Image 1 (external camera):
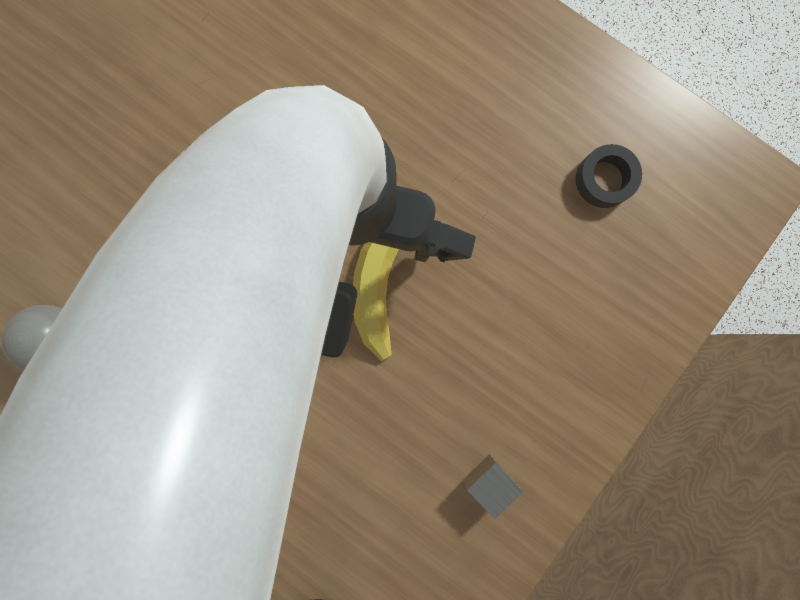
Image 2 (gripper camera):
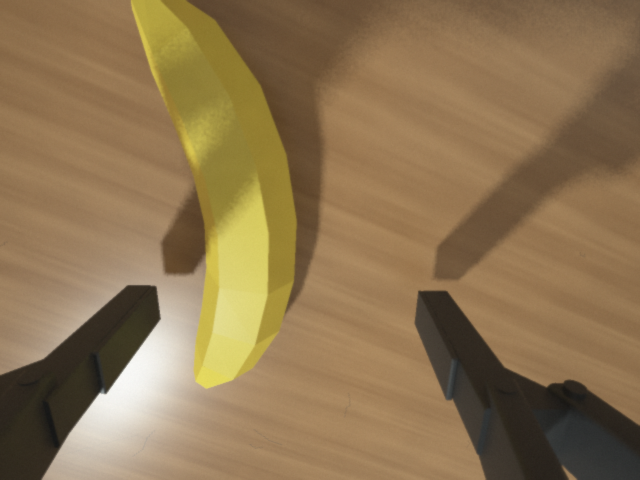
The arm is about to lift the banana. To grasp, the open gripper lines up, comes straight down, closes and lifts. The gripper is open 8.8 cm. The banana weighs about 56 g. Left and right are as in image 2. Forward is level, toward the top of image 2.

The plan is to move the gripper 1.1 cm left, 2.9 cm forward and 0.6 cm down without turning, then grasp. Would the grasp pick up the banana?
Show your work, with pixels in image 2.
Open fingertips: (120, 216) and (384, 221)
Their height above the table: 0.7 cm
Way in: clear.
The fingers overlap it by 1.9 cm from their tips.
Width at the pads: 2.9 cm
Once gripped, the pads press on it head-on.
Weight: about 56 g
Center of mass: (232, 221), 0.6 cm horizontally from the middle of where it's gripped
The pads can hold that.
Answer: Yes.
